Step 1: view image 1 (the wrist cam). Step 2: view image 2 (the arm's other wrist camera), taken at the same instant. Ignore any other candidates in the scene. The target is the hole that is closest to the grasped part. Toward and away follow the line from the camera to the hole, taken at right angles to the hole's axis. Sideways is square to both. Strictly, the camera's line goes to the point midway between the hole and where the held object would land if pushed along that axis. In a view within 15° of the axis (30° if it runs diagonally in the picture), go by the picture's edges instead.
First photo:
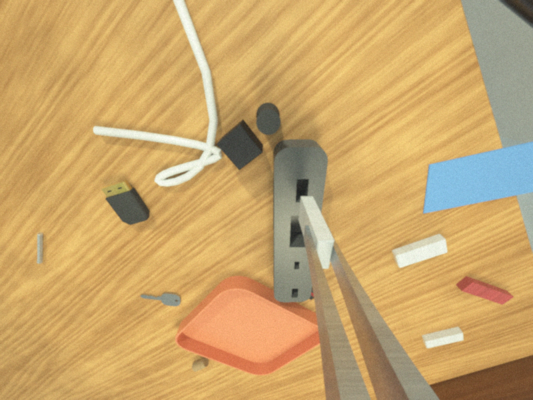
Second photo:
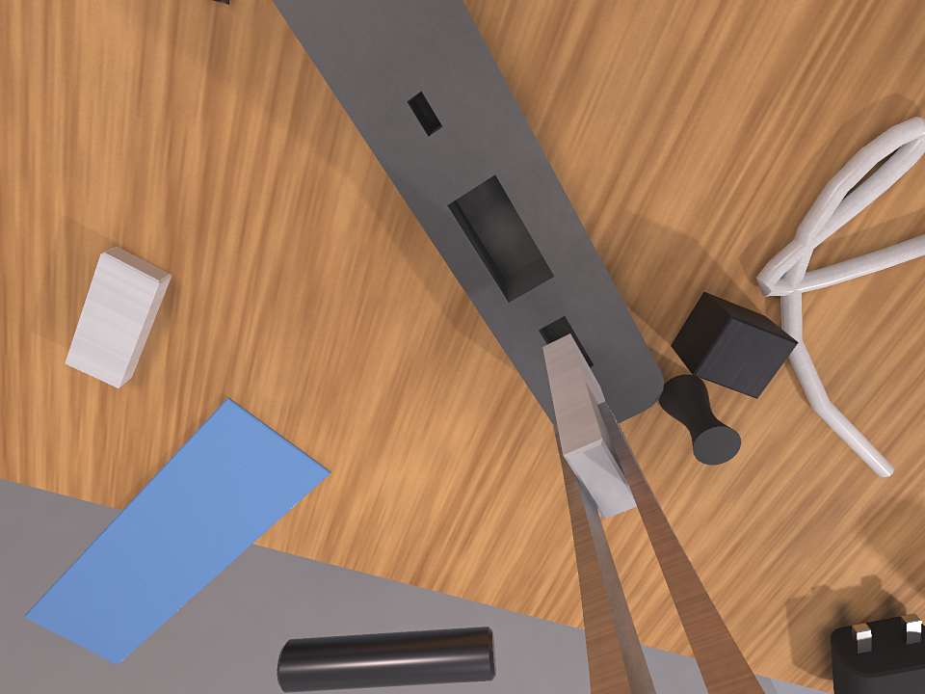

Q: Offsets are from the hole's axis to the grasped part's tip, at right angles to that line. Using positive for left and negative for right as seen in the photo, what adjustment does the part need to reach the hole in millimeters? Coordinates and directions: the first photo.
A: -1.7 mm
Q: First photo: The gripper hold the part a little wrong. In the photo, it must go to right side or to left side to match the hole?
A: Right side
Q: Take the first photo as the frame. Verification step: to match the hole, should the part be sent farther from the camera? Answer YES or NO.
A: NO
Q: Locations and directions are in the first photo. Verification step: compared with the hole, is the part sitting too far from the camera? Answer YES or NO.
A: YES
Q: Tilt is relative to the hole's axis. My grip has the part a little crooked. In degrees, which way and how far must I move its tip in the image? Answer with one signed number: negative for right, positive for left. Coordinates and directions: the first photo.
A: -2°
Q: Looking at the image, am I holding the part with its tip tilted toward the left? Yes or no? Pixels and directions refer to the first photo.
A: Yes
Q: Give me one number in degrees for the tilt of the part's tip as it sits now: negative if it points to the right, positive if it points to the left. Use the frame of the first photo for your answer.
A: +2°
